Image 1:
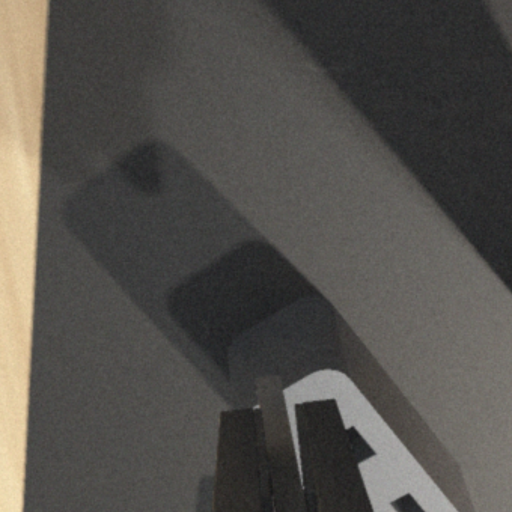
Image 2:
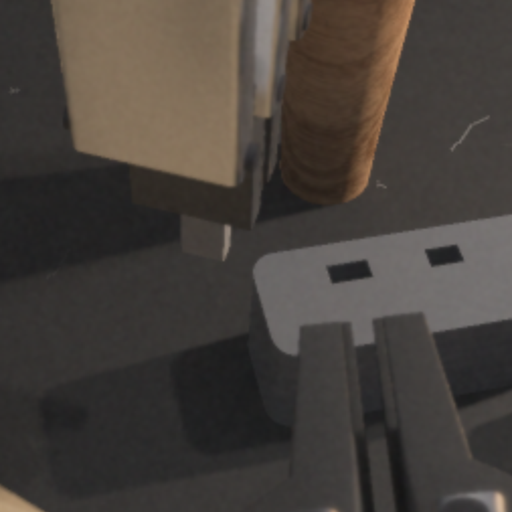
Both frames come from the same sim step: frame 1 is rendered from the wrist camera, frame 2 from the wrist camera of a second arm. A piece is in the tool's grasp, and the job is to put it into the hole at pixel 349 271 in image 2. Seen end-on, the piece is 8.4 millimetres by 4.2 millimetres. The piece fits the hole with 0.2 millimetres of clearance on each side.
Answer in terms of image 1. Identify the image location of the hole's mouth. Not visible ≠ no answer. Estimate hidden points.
(354,445)
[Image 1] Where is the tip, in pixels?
(270,396)
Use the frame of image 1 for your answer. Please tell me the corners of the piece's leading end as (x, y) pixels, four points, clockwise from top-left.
(254,378), (279,374), (284,414), (260,417)
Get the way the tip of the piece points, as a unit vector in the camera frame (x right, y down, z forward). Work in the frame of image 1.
[-0.03, -0.52, 0.85]
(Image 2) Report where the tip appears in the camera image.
(205,248)
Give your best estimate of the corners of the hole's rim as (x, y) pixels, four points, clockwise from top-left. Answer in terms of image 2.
(325,266), (366,259), (372,276), (331,283)
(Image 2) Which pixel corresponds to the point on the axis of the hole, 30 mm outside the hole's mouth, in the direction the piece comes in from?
(365,174)
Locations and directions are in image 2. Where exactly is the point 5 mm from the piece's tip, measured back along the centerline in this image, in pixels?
(205,231)
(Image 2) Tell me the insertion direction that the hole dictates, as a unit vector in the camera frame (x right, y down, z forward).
[-0.03, 0.63, 0.78]
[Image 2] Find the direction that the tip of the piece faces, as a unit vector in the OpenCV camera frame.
[-0.02, 0.66, 0.75]
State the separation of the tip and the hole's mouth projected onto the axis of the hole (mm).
16.2
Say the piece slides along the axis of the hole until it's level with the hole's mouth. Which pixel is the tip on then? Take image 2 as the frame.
(204,297)
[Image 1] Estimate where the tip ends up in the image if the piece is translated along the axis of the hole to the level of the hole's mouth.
(264,343)
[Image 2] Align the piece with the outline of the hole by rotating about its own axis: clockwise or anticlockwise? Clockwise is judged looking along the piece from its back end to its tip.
Anticlockwise
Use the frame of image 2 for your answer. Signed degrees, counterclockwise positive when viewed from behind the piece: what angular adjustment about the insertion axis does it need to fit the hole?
+29
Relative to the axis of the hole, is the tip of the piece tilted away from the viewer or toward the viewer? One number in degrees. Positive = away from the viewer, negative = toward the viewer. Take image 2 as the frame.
-2
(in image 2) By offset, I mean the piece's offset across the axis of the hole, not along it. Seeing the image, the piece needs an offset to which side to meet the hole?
The right
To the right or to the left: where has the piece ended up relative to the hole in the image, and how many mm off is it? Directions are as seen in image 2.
To the left, 28.7 mm
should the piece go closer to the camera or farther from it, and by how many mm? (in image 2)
farther from the camera, 10.2 mm
